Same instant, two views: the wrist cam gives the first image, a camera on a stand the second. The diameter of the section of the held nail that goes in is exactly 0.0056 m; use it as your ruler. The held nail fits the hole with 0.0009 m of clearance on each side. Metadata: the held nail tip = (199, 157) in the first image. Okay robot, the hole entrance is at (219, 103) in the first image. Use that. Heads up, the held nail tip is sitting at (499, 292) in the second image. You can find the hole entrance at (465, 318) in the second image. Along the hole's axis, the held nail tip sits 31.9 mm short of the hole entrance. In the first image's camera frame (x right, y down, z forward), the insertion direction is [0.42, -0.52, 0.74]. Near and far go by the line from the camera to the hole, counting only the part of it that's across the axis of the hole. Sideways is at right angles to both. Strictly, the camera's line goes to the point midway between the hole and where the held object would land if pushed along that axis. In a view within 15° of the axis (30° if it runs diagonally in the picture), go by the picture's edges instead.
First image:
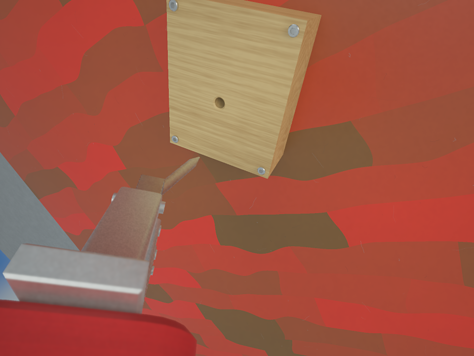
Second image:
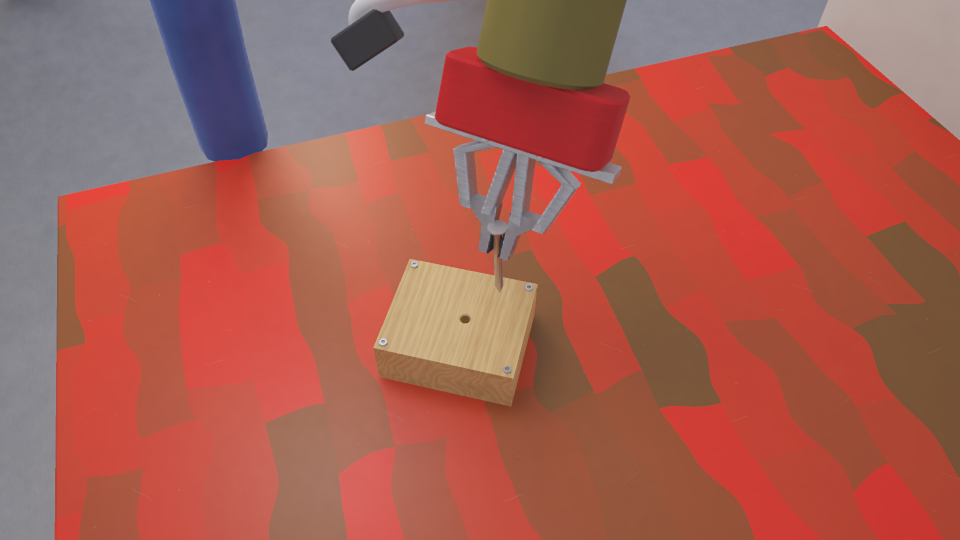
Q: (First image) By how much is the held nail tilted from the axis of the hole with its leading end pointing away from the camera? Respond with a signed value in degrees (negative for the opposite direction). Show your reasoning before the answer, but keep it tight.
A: If it were straight, the held nail would be seen about 43° from end-on
It's seen about 41° from end-on
Its tail end leans 43 - 41 = 2° toward the camera, so its leading end points away from the camera
=> 2
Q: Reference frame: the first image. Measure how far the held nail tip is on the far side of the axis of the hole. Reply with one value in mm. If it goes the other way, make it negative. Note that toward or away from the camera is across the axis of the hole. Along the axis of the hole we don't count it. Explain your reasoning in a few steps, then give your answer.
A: The first image: leading end at (199, 157), hole at (219, 103)
The second image: leading end at (499, 292), hole at (465, 318)
Let g be the gap along the axis, d the offset away from the first image's camera, and s the offset downward in the first image
s ≈ 18.9 mm
In the first image it looks 28.1 mm out along the axis: 0.55 g + 0.83 d - 0.08 s = 28.1
In the second image it looks 17.3 mm out along the axis: 0.58 g - 0.68 d + 0.45 s = 17.3
Solving: g = 32.1 mm, d = 14.4 mm
=> 14.4
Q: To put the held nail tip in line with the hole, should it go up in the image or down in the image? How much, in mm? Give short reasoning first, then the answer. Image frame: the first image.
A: Leading end at (199, 157), hole at (219, 103)
Gap along the axis ≈ 31.9 mm
Pushed straight in, it lands at (222, 136)
Its miss has a component of 28.2 px down in the image
Scale that way ≈ 1.49 px/mm
Offset = 28.2 / 1.49 = 18.9 mm
=> Up, 18.9 mm
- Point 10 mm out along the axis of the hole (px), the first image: (211, 108)
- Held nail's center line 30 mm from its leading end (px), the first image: (171, 180)
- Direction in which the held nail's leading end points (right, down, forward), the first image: [0.41, -0.49, 0.77]
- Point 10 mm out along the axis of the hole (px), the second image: (465, 310)
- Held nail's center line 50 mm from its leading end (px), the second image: (497, 243)
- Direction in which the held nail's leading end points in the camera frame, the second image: [0.04, 0.65, 0.76]
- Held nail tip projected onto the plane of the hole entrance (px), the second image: (498, 319)
